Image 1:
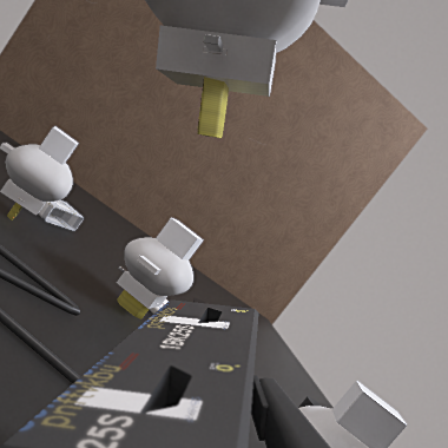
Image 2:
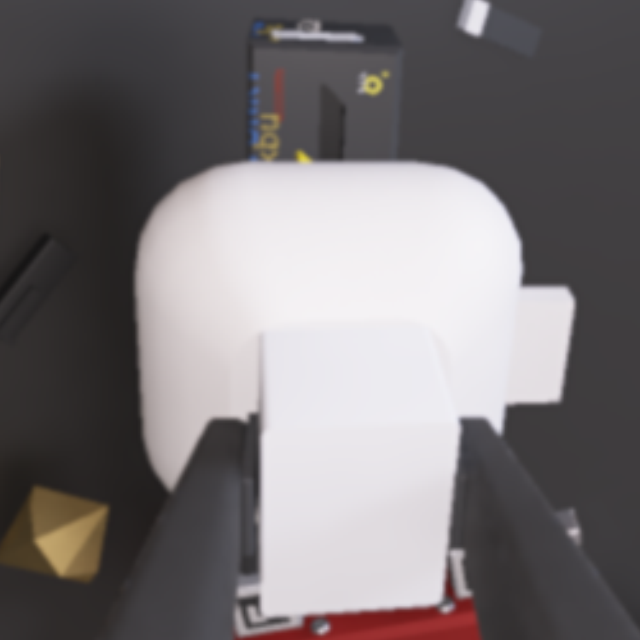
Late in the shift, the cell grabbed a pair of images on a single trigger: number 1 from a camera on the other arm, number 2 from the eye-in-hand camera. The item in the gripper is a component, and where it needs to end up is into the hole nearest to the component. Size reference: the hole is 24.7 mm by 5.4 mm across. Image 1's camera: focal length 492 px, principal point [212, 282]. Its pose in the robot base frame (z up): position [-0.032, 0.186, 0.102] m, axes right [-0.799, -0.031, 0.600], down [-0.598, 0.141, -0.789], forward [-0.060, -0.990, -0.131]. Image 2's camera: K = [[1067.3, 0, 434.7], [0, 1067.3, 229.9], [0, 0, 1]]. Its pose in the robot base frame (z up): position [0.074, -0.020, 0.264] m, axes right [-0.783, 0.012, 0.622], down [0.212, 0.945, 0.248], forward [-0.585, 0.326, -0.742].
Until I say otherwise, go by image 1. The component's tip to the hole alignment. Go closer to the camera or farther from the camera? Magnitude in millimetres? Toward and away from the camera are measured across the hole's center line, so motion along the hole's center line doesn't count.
closer, 0.7 mm
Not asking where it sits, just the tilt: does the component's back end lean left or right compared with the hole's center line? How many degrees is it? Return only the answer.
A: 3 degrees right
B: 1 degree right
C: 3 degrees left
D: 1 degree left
A
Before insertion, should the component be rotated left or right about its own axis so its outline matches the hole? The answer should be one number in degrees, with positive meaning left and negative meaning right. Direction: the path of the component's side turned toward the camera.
+1
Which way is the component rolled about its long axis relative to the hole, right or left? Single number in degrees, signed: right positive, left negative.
+1
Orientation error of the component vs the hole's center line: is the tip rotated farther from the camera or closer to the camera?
farther
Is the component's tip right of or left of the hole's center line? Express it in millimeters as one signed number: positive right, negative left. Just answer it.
-4.8
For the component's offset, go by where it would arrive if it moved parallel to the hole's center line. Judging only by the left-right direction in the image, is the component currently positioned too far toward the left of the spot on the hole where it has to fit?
Yes
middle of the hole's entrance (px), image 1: [211, 315]
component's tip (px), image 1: [211, 136]
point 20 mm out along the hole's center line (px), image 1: [217, 251]
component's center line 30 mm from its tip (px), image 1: [225, 25]
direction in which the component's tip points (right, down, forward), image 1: [-0.14, 0.95, 0.27]
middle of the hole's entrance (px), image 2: [331, 140]
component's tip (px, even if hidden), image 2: [309, 216]
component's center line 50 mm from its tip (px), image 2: [336, 385]
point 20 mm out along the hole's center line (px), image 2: [333, 164]
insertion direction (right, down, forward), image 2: [-0.12, -0.32, 0.94]
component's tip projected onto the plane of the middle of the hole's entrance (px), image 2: [308, 138]
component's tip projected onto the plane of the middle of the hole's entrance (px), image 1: [196, 313]
